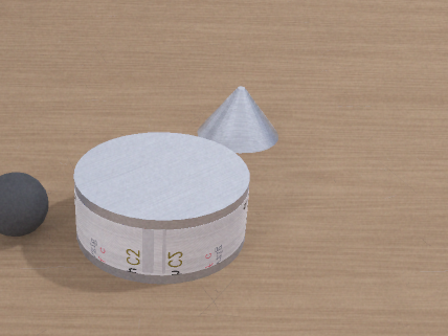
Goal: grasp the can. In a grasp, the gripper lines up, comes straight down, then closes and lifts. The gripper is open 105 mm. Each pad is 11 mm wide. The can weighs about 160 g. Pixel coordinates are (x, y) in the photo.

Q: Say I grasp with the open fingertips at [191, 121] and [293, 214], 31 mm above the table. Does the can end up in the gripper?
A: No
